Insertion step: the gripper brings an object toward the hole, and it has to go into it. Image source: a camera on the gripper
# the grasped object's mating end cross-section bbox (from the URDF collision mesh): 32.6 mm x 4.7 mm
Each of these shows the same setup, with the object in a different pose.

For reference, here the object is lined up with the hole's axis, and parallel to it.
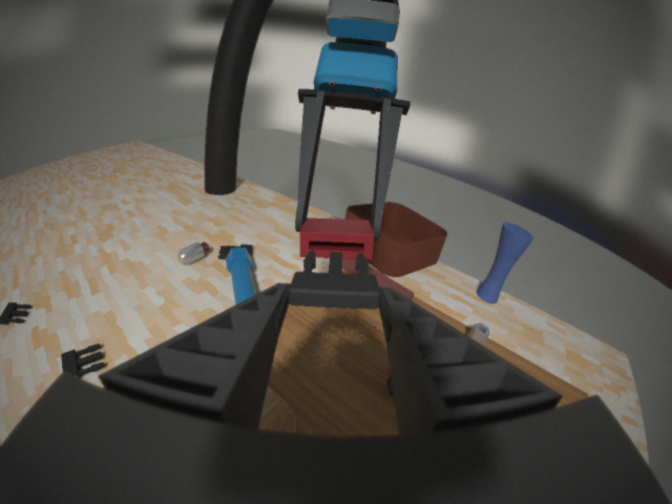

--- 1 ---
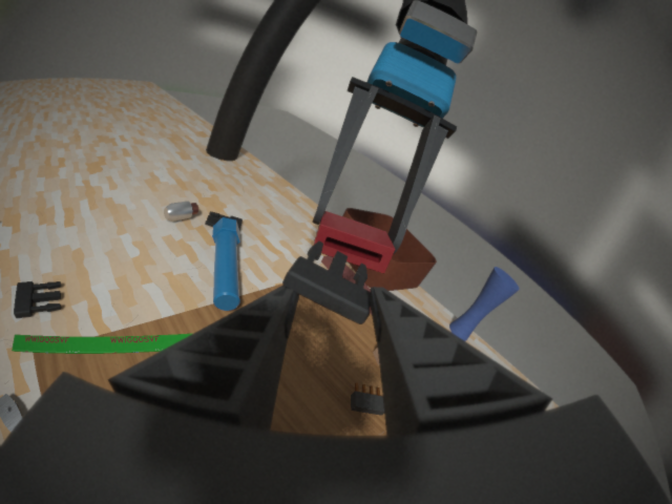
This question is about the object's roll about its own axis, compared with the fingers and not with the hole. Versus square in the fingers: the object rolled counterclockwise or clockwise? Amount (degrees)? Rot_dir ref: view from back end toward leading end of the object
24.2° clockwise
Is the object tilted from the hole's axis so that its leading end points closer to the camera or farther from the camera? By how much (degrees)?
1.4° farther
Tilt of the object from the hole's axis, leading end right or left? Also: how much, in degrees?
6.9° right
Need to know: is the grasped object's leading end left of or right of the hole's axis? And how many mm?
7.3 mm left
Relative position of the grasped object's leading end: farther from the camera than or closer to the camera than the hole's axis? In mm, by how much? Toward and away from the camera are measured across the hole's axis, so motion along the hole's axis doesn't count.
1.8 mm farther
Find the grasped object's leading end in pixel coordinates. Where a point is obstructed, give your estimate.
(340, 256)
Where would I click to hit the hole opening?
(353, 250)
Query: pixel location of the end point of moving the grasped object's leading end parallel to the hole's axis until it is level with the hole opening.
(340, 253)
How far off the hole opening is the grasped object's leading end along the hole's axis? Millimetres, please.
4.2 mm

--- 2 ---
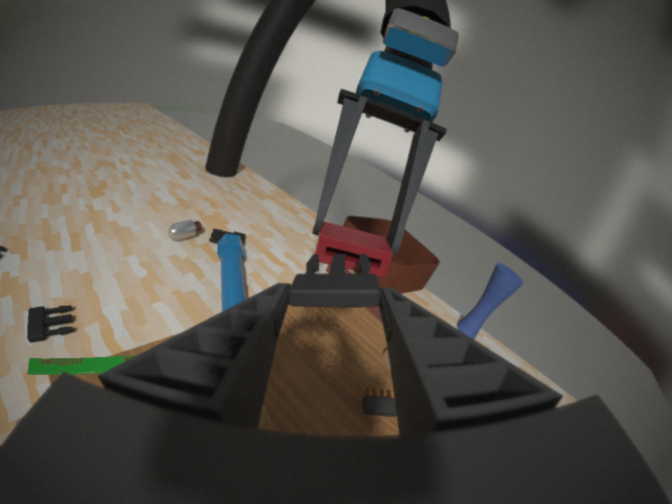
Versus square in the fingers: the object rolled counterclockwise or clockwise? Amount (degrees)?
3.9° counterclockwise
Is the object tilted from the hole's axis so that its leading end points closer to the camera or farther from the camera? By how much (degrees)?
0.7° farther
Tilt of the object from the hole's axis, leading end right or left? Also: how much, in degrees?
3.0° right
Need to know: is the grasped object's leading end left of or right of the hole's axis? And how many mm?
7.7 mm left
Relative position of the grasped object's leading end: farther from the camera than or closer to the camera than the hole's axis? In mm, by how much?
3.4 mm closer
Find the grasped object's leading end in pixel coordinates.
(339, 257)
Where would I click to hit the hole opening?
(353, 257)
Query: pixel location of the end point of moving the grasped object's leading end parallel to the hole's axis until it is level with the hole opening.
(339, 253)
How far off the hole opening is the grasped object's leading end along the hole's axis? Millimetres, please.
8.0 mm

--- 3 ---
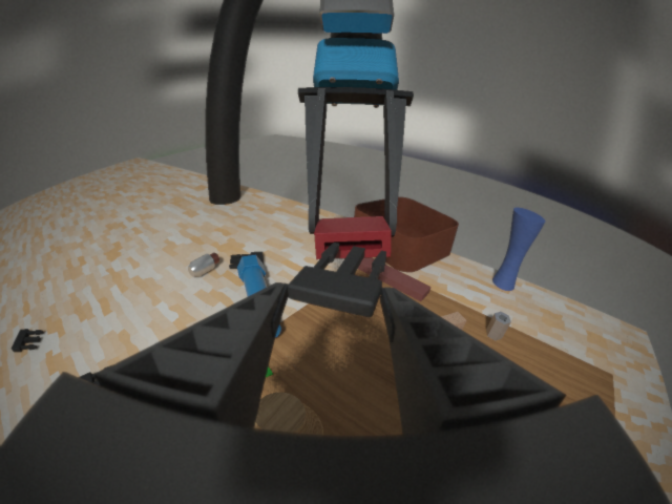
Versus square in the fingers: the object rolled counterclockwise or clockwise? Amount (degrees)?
1.0° counterclockwise
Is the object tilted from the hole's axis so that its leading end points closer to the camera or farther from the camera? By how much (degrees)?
2.7° closer
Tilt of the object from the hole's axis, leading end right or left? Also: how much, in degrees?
18.8° right
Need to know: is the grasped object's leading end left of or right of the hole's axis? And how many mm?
2.9 mm right
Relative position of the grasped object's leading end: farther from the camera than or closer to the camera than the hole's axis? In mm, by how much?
0.8 mm closer
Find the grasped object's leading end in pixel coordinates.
(359, 250)
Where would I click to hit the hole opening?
(353, 245)
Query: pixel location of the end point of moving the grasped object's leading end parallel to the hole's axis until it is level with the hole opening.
(358, 243)
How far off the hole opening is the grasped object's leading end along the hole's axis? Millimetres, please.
12.1 mm

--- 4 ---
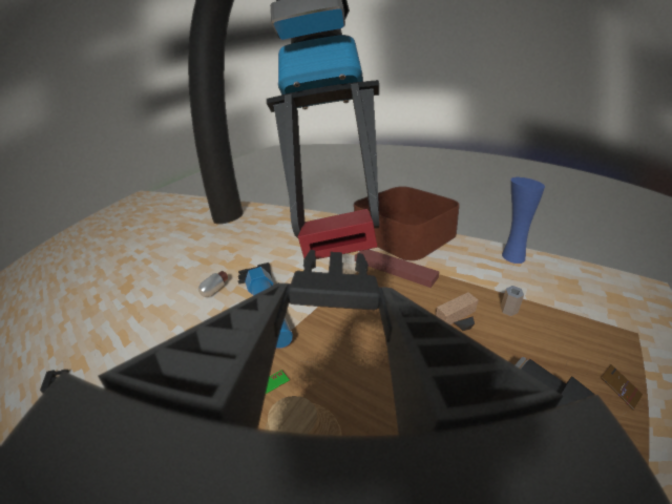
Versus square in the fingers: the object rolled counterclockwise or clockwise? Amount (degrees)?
1.5° clockwise
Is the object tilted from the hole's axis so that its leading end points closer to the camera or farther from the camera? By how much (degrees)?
0.0°
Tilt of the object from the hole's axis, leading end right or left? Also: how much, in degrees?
0.0°
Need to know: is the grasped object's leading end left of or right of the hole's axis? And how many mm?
0.7 mm left
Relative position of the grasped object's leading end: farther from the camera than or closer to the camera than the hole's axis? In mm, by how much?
4.0 mm farther
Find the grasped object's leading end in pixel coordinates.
(336, 255)
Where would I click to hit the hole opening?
(337, 242)
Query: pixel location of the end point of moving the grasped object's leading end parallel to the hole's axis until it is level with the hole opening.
(336, 248)
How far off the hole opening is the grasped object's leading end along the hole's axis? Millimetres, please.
11.2 mm

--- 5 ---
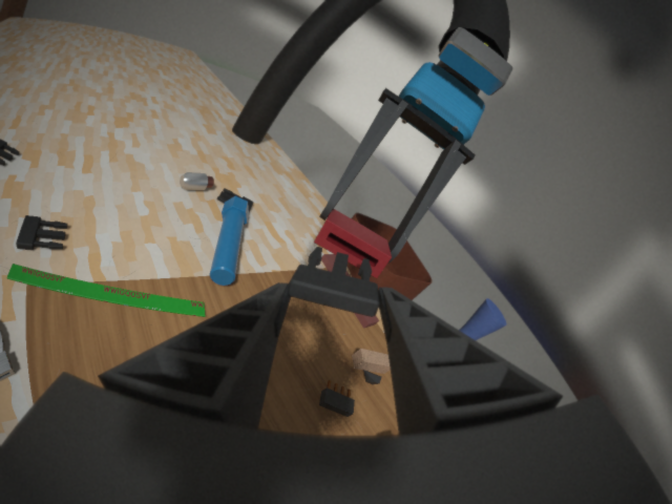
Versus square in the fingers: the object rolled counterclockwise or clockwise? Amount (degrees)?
11.0° clockwise
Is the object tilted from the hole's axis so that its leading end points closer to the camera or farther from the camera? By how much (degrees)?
0.0°
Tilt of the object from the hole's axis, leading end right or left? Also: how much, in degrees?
0.0°
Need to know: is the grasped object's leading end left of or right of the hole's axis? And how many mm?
5.3 mm left
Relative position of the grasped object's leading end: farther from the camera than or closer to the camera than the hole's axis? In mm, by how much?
0.8 mm farther
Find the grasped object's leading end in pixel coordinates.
(341, 256)
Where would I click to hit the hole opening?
(352, 250)
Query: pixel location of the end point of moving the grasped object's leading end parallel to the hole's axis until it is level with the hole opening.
(343, 249)
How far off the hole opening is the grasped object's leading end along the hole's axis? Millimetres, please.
11.7 mm
